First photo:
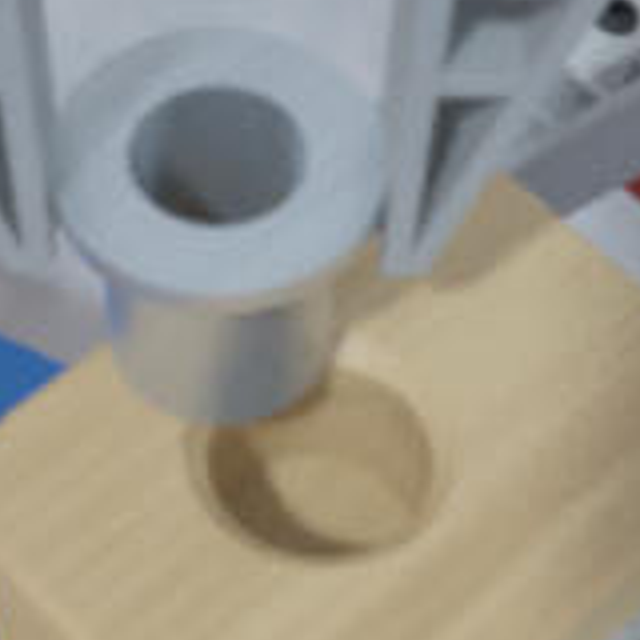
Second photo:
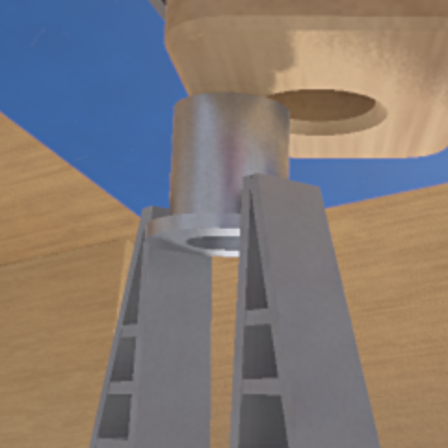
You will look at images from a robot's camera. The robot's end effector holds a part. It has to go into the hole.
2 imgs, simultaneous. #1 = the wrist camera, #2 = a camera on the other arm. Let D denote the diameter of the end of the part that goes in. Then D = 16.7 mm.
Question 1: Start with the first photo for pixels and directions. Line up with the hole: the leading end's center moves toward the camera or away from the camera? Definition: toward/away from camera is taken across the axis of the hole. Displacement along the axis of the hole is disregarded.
Toward
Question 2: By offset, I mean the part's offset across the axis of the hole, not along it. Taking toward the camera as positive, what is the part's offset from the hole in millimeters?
-9.5 mm
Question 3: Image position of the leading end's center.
[219, 331]
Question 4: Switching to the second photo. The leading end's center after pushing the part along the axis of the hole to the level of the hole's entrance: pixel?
[232, 111]
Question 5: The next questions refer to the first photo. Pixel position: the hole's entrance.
[321, 445]
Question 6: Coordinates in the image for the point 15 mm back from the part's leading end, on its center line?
[218, 198]
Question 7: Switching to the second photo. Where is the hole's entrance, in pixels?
[318, 114]
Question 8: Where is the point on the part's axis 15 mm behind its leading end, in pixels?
[229, 214]
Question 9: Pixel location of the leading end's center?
[232, 112]
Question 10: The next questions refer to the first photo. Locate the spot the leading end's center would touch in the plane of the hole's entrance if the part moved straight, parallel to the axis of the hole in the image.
[219, 333]
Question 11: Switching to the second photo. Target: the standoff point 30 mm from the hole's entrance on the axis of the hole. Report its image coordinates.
[316, 320]
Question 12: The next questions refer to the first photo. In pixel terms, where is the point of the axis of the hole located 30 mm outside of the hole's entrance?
[349, 163]
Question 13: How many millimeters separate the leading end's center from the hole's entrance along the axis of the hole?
0.2 mm
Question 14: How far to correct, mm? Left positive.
-8.0 mm
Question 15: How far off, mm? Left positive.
8.0 mm
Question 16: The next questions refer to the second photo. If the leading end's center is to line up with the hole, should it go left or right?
Right
